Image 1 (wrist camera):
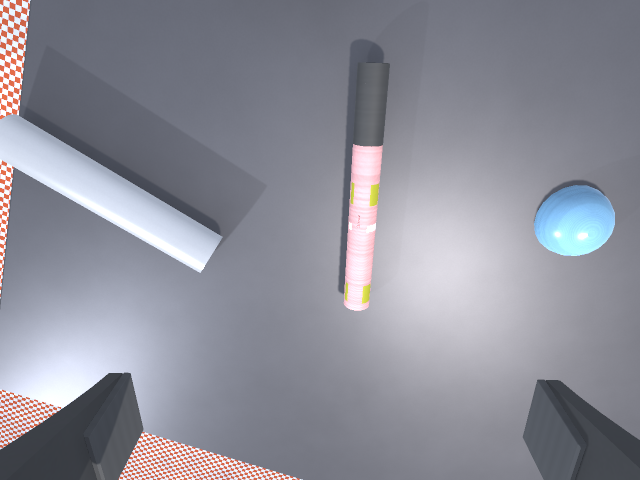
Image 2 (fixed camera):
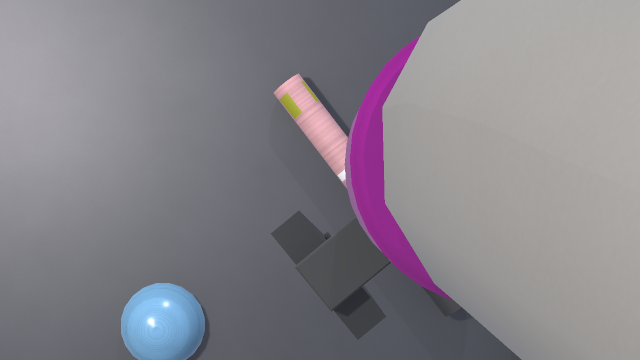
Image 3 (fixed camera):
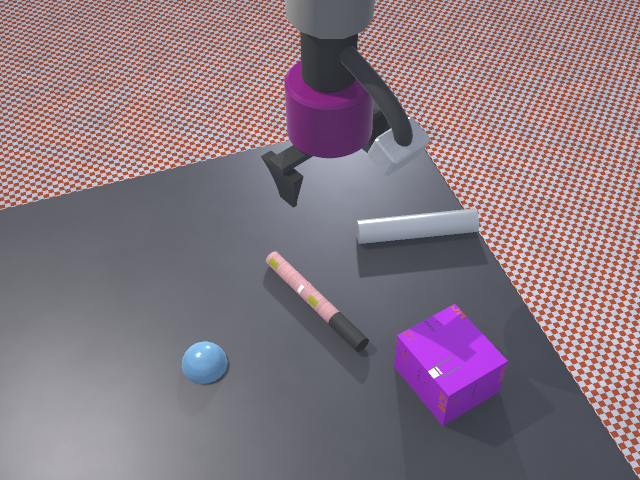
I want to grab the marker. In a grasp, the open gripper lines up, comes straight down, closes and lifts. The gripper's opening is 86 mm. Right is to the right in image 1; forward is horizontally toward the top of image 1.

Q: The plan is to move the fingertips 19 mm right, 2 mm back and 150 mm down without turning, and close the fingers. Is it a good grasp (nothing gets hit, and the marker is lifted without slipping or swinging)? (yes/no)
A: no

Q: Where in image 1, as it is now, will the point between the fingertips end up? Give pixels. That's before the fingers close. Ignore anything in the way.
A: [367, 200]

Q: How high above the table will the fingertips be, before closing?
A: 15 mm
